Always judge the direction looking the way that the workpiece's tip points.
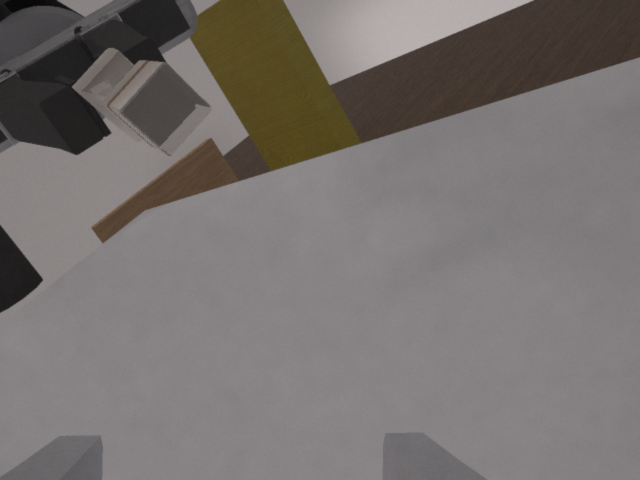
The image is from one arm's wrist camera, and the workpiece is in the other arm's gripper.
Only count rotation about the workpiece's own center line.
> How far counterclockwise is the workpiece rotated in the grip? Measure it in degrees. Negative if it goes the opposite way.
-15
